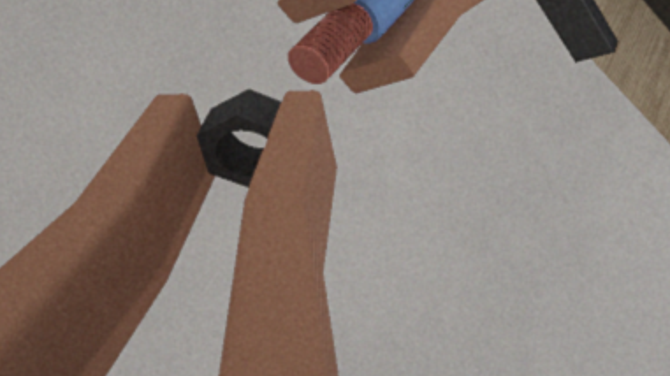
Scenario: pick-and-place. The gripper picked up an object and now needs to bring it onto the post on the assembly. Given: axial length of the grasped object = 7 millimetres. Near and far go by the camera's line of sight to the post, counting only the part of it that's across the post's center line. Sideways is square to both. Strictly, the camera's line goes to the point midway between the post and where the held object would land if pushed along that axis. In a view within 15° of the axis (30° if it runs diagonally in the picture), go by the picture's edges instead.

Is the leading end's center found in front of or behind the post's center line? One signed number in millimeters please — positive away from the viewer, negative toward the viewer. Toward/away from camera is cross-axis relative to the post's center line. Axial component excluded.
+2.9
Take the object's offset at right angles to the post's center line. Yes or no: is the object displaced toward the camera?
No
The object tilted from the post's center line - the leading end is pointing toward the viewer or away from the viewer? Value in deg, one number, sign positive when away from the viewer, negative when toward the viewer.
+16
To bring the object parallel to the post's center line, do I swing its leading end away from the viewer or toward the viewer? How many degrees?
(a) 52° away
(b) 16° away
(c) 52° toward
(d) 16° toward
d
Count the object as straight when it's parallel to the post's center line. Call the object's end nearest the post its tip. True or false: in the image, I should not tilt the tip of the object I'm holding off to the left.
True
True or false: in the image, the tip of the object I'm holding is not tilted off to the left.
False
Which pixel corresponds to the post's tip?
[307, 66]
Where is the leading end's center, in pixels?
[259, 125]
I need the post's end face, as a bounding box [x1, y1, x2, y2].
[286, 47, 328, 85]
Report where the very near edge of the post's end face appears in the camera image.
[318, 55]
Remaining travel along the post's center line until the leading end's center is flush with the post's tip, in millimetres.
12.5 mm
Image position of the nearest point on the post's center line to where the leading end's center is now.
[261, 112]
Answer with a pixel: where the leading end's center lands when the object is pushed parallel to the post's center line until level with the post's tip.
[304, 79]
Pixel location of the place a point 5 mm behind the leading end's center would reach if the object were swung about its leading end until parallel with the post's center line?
[239, 146]
